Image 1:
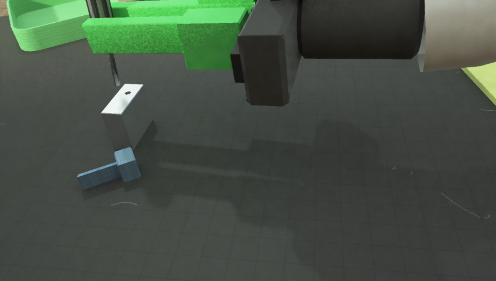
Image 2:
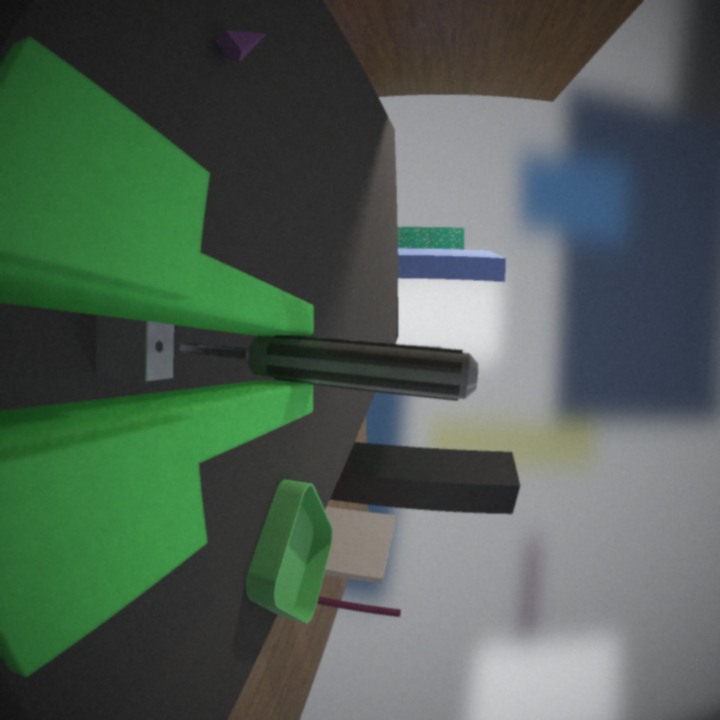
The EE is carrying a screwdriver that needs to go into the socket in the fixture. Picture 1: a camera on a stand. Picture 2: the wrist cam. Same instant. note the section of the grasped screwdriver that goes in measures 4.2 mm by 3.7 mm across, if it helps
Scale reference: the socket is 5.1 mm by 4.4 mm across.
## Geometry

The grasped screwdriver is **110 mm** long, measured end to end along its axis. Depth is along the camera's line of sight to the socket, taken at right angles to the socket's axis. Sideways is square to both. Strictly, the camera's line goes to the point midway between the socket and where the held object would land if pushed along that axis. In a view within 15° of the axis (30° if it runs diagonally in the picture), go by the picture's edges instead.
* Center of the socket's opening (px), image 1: (127, 92)
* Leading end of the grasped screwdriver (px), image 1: (117, 85)
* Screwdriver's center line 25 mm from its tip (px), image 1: (110, 54)
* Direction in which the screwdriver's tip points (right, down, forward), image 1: [0.02, 0.80, 0.60]
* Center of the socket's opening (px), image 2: (159, 346)
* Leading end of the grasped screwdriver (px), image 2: (182, 347)
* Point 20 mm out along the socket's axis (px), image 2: (197, 347)
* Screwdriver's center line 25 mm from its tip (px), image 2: (231, 352)
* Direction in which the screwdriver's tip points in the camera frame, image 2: [-0.96, -0.09, 0.26]
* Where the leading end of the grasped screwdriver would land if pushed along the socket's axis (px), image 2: (170, 346)
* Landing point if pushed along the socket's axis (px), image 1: (120, 92)
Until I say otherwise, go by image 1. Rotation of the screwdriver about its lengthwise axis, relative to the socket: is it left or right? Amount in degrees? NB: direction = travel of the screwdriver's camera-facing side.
Unclear from this view: somewhere between 20.0° left and 8.0° right. I'd look again from closer, or from another side.
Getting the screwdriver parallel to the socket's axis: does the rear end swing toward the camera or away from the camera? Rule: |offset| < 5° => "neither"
neither
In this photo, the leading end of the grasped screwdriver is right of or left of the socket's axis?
Left
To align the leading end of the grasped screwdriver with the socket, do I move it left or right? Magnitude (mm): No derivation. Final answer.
Right, 5.4 mm
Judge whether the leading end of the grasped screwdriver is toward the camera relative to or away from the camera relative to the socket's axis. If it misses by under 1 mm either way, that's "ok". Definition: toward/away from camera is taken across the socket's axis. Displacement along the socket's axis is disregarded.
Away
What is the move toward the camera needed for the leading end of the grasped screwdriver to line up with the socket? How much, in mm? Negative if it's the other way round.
3.9
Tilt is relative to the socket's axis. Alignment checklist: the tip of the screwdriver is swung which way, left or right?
left
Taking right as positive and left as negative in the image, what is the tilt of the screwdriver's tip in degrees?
-4.0°
